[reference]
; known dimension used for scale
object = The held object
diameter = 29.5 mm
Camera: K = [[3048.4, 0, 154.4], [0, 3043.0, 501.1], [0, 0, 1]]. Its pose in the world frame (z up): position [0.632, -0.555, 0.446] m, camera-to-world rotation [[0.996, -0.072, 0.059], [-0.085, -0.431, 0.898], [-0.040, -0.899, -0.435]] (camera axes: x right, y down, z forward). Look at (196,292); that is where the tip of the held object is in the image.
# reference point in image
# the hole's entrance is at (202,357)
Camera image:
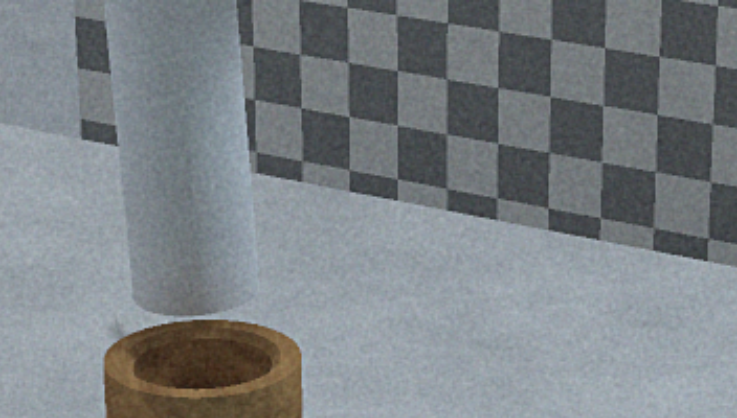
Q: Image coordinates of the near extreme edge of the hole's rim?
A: (203,385)
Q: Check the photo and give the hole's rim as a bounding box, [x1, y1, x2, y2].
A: [132, 330, 271, 385]
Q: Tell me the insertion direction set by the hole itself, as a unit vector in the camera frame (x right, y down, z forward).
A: [0.04, 0.90, 0.44]
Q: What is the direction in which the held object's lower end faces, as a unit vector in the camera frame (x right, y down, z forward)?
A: [0.09, 0.90, 0.43]
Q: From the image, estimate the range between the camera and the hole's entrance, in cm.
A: 69.5 cm
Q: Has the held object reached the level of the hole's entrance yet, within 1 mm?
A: no
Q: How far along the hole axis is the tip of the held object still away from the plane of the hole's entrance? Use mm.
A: 8.3 mm
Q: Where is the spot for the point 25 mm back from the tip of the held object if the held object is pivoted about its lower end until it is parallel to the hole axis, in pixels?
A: (192,190)
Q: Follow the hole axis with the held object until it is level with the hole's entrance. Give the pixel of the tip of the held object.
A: (197,325)
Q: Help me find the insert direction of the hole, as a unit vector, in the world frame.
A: [0.00, 0.00, -1.00]
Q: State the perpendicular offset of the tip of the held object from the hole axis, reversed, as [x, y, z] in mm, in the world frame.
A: [-0.9, -19.4, 0.0]
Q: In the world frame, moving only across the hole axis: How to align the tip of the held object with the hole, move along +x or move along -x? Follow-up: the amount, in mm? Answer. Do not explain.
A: -x, 0.9 mm
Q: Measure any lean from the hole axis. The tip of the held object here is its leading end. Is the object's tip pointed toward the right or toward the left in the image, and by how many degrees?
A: Toward the right, 3°
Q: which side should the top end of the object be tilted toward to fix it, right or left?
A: right
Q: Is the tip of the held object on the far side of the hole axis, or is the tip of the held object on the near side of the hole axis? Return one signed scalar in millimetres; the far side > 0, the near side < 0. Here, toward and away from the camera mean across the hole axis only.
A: 19.4
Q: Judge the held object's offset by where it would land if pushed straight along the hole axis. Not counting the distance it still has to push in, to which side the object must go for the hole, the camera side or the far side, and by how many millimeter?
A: To the camera side, 19.4 mm.
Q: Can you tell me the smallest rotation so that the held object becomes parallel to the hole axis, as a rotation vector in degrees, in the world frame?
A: [1, 3, 0]
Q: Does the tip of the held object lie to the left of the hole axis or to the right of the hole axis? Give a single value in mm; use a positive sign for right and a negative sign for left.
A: -0.8
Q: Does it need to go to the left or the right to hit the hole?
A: right
